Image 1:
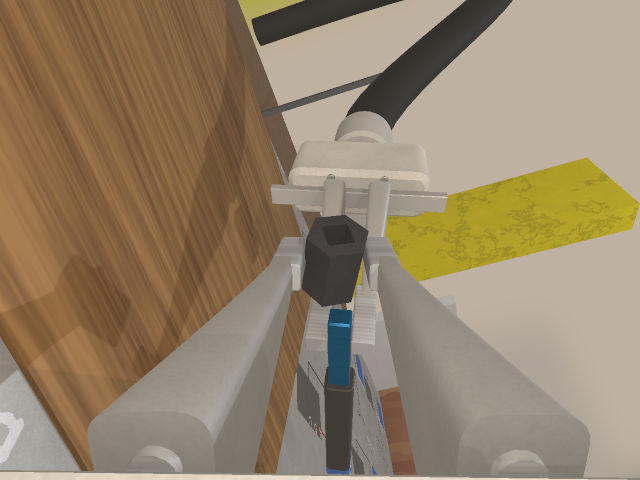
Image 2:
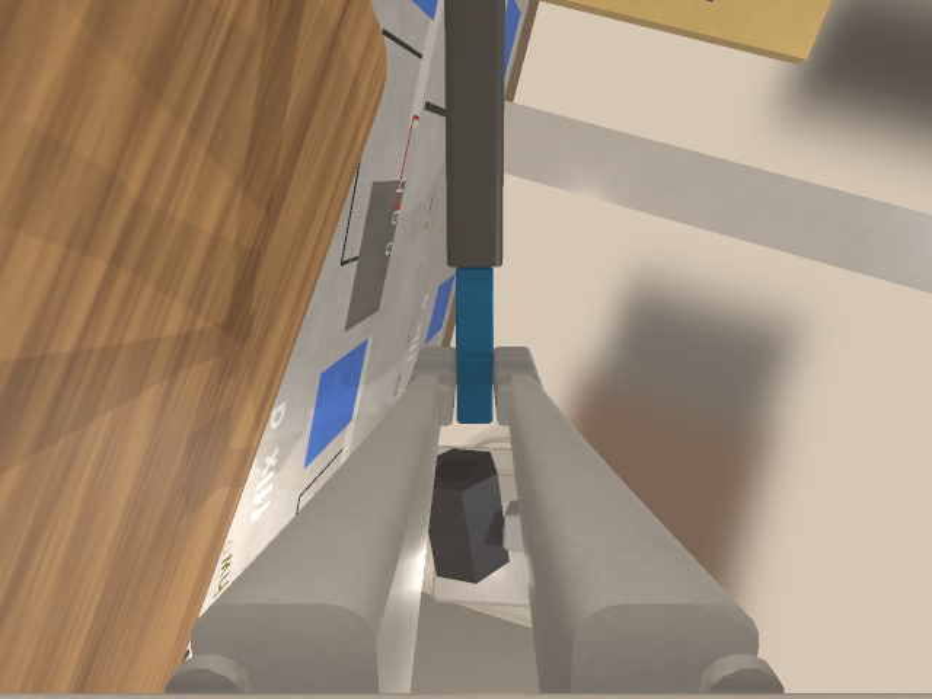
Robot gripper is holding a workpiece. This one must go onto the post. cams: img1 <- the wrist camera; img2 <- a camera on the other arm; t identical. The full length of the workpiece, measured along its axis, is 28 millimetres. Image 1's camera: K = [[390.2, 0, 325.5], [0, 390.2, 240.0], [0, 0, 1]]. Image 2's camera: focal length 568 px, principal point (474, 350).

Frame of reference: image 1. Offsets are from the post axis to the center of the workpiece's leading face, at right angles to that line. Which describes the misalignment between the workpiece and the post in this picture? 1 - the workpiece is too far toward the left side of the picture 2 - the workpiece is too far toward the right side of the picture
1

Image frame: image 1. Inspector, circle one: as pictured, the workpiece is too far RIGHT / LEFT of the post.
Left

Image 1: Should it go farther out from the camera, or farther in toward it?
Farther in toward the camera, 5.5 mm.

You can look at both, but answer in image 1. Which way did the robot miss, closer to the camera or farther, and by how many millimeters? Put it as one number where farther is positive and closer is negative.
+5.5 mm

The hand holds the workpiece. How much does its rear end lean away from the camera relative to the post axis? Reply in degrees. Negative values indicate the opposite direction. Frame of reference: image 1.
-8

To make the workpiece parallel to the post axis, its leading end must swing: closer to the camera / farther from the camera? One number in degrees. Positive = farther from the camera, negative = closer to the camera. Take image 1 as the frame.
-8

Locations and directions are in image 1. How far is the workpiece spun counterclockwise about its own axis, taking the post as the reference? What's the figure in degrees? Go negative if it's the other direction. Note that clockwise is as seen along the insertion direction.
23

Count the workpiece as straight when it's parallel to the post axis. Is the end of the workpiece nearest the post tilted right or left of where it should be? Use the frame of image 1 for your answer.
left

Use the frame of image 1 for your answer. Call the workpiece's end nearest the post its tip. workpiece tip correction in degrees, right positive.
7
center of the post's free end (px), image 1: (340, 316)
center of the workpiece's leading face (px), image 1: (329, 285)
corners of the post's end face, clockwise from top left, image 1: (331, 308), (350, 310), (349, 324), (329, 322)
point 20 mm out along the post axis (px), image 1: (340, 279)
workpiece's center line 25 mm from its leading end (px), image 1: (337, 240)
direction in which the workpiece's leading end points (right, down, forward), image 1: [-0.10, 0.72, 0.69]
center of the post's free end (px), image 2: (474, 419)
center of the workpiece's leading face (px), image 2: (456, 468)
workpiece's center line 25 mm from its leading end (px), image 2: (469, 546)
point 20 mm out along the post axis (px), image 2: (474, 488)
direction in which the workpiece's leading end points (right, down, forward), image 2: [-0.13, -0.94, -0.32]
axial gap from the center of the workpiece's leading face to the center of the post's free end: 12.0 mm
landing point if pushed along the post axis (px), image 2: (456, 425)
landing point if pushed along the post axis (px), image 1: (330, 306)
